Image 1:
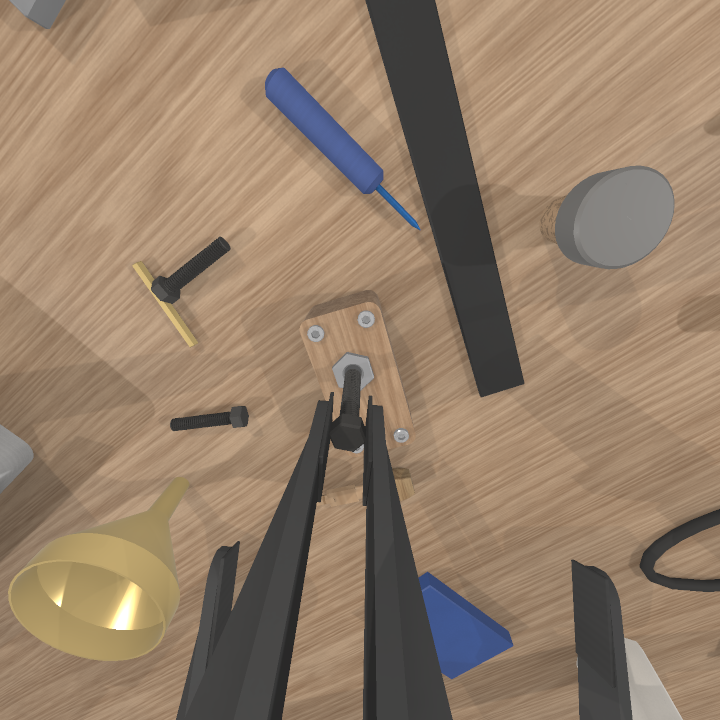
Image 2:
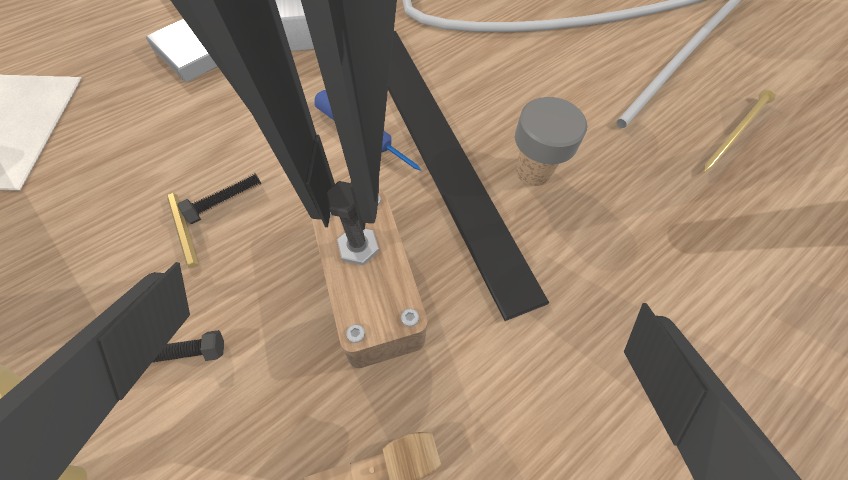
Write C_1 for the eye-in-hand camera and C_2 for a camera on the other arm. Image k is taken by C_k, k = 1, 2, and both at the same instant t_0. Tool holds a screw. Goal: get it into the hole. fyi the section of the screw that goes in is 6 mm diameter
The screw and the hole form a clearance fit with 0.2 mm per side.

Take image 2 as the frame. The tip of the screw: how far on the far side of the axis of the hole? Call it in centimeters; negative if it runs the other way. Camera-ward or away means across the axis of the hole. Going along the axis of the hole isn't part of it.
0.00

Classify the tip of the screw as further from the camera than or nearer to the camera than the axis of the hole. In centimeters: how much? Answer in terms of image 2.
0.00 cm

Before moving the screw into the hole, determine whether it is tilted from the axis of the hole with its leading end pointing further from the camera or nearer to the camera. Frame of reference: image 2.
Further

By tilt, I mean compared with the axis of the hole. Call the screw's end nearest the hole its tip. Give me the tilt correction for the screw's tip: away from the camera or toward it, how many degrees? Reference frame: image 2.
Toward the camera, 6.1°

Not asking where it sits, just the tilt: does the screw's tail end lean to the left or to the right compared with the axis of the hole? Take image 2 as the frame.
Left

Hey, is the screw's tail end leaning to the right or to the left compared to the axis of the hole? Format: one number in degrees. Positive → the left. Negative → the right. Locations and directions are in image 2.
2.1

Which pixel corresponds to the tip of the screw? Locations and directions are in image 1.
x=353, y=375

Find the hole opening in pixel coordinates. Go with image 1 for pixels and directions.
x=353, y=373

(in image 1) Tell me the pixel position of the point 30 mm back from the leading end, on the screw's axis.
x=348, y=430

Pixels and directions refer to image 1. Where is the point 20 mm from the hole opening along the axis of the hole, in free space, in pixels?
x=350, y=400

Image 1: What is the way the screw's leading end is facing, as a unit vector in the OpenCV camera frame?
[0.03, -0.47, 0.88]

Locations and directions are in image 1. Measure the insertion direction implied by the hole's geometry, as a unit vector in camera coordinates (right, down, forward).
[0.02, -0.37, 0.93]

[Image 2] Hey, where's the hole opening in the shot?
x=357, y=243

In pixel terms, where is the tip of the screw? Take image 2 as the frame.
x=357, y=240

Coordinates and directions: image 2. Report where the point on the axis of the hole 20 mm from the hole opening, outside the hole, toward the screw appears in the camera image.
x=351, y=213

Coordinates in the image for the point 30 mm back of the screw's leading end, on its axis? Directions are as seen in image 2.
x=344, y=201

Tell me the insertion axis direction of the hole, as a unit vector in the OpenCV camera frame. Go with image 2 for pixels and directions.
[-0.03, 0.48, 0.87]

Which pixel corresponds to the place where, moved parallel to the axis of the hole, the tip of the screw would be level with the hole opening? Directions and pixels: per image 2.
x=357, y=243

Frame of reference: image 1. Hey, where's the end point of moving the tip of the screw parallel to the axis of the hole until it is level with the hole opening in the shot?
x=353, y=373
